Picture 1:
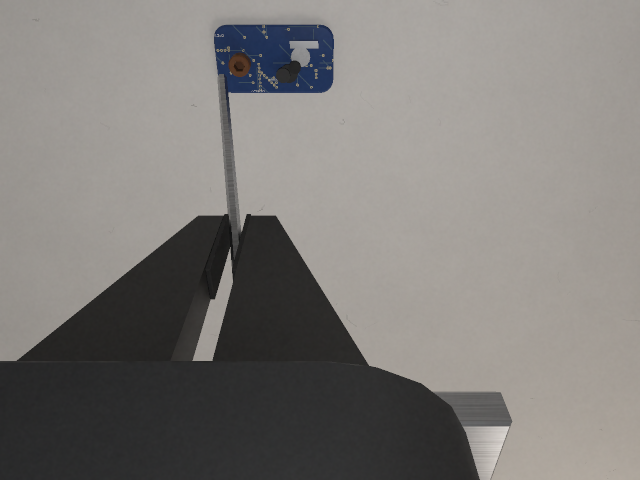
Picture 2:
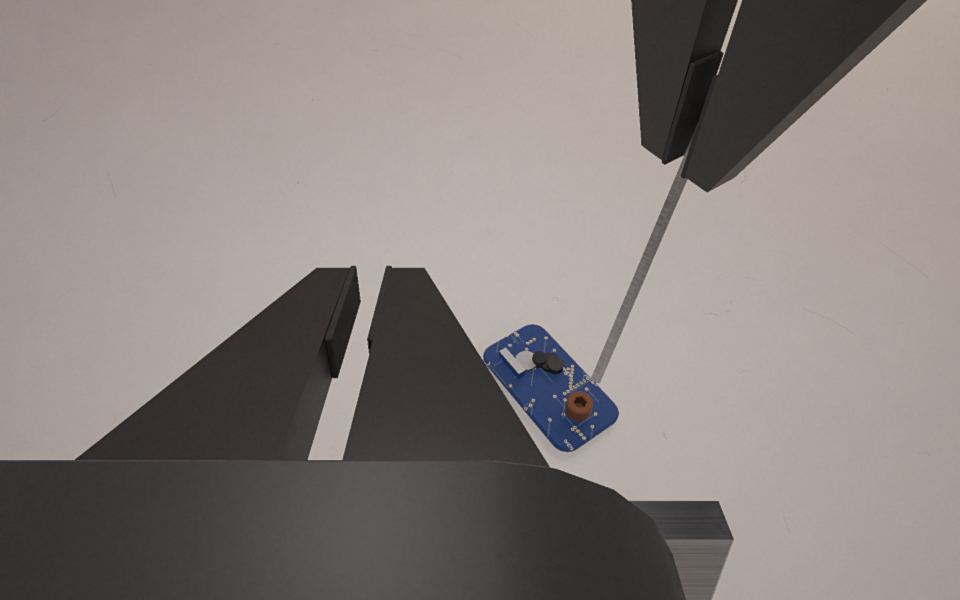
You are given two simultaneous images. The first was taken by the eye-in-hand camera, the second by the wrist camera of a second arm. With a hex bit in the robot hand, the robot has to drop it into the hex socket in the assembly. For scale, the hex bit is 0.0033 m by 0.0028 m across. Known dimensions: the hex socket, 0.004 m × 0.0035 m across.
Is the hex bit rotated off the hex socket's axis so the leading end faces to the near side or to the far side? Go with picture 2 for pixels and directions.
near side
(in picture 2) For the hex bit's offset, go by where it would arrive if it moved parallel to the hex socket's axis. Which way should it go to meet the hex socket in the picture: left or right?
Left
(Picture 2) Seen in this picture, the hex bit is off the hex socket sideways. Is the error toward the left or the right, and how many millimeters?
Toward the right, 3 mm
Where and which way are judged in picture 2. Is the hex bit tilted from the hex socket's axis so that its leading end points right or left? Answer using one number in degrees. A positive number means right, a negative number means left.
-6
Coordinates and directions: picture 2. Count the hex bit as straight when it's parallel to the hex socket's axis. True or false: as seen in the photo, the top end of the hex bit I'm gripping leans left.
False
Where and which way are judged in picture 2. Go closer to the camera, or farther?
Farther.
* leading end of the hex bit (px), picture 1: [222, 77]
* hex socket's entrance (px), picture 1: [238, 66]
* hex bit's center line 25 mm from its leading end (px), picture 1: [226, 128]
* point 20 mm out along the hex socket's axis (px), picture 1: [230, 79]
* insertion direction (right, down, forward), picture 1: [0.00, -0.54, 0.84]
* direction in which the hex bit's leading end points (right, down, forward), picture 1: [-0.17, -0.83, 0.52]
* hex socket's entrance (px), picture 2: [580, 402]
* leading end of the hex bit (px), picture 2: [595, 380]
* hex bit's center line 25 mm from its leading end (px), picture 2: [628, 303]
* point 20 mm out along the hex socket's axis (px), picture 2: [590, 365]
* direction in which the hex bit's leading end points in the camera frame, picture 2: [-0.25, 0.85, 0.45]
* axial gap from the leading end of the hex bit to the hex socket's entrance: 17 mm
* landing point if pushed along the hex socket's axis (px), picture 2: [587, 410]
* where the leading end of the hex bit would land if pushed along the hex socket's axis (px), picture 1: [230, 65]
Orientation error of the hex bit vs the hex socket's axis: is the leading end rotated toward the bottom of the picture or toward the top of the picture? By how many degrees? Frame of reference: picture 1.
24 deg up
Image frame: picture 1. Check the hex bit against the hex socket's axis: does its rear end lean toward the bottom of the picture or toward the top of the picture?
down
